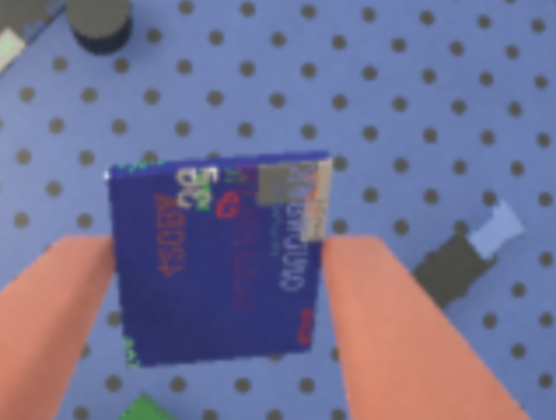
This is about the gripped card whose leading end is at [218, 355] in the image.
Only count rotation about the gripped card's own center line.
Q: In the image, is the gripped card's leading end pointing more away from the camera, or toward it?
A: Away
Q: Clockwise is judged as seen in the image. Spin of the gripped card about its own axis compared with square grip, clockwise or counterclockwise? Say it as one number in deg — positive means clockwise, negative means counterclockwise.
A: -9
